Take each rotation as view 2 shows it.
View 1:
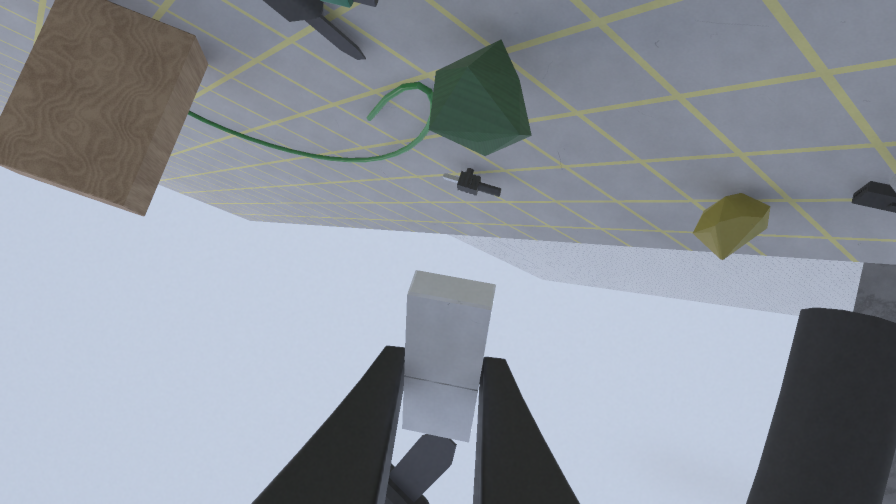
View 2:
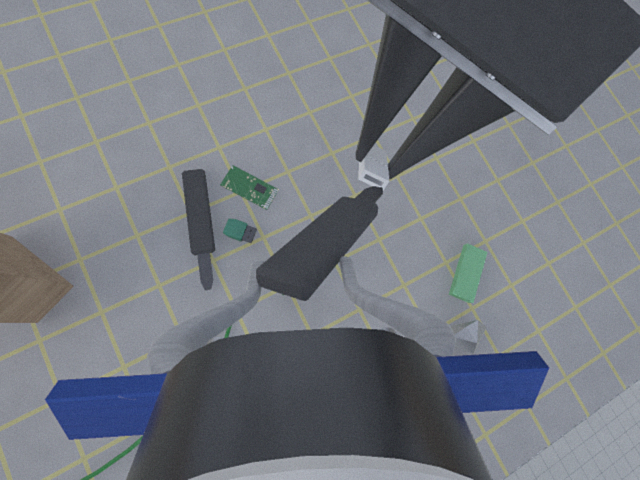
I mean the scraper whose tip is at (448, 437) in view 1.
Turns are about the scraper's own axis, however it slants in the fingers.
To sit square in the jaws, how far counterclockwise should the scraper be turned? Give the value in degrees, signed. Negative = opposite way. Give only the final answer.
4
